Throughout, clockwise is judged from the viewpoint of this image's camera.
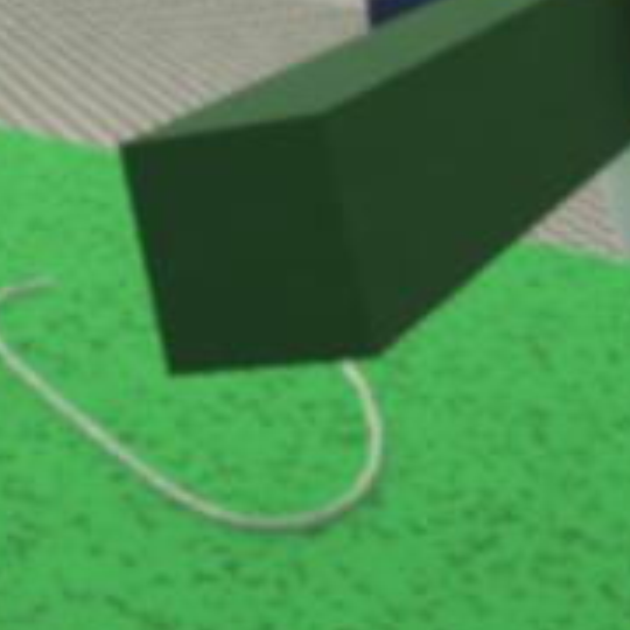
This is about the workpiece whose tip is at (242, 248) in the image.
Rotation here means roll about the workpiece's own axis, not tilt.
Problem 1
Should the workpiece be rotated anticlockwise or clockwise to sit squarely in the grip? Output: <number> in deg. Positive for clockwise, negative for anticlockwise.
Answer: +7
